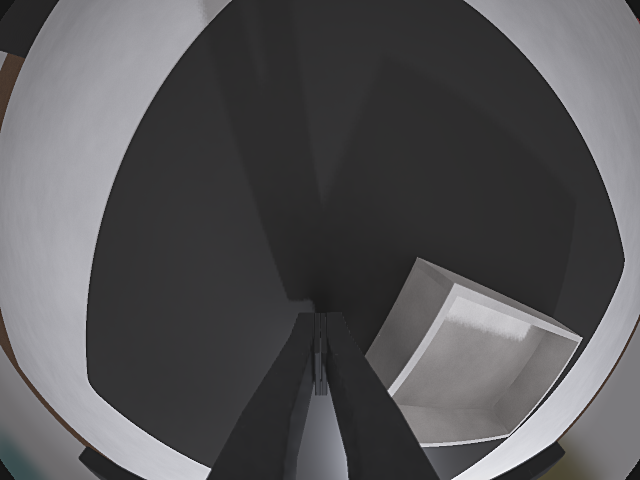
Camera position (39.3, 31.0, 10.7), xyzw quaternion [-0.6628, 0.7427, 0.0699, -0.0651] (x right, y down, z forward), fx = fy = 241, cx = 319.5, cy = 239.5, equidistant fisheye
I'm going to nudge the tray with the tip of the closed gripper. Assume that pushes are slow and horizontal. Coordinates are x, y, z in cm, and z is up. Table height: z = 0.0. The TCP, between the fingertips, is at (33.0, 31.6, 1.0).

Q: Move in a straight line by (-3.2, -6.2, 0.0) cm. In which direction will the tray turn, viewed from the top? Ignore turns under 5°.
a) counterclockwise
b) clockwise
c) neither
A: c

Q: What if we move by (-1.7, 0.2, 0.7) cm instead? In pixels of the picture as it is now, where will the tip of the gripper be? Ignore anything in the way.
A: (319, 369)

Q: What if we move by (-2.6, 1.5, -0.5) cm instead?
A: (297, 368)
